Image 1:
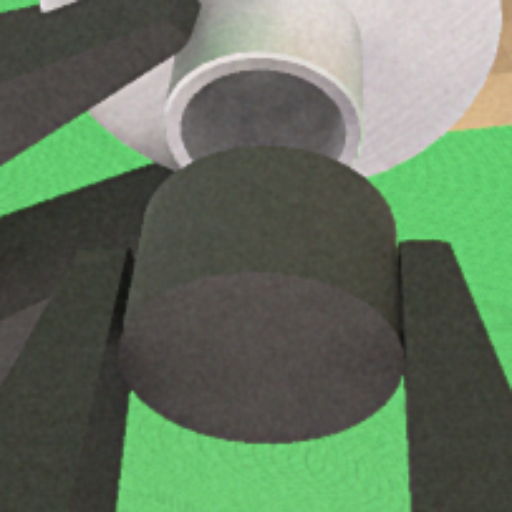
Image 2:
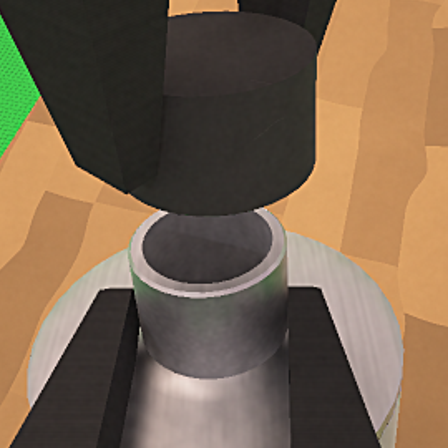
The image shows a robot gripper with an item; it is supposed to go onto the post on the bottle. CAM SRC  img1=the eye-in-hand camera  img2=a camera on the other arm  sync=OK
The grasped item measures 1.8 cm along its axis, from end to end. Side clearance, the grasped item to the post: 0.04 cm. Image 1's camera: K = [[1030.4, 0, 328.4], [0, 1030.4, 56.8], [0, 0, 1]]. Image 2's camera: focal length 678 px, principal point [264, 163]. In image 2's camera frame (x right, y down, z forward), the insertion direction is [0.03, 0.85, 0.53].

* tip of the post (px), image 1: [263, 134]
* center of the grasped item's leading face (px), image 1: [270, 236]
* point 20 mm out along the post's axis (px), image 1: [253, 250]
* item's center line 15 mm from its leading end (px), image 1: [263, 339]
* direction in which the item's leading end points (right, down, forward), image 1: [0.01, -0.62, 0.78]
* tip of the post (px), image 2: [207, 239]
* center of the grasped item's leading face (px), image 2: [217, 159]
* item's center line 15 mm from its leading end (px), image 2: [210, 70]
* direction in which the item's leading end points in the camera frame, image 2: [0.03, 0.85, 0.53]
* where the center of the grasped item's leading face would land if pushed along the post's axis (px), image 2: [223, 239]
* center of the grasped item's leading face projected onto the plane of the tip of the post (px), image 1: [276, 145]
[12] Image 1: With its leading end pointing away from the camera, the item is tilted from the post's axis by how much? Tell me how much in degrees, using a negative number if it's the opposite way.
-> 0
